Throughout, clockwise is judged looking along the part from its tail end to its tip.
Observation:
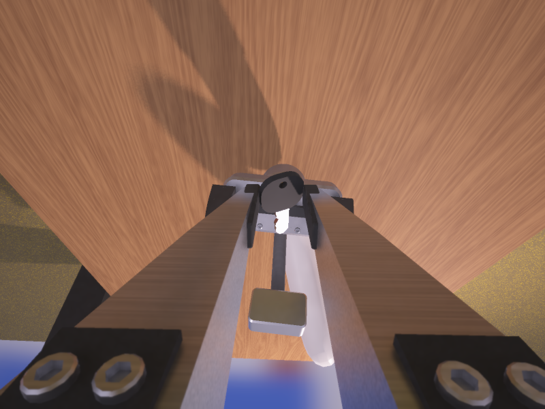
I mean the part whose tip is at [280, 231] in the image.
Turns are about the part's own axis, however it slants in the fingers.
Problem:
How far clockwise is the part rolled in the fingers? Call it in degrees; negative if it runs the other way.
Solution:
-23
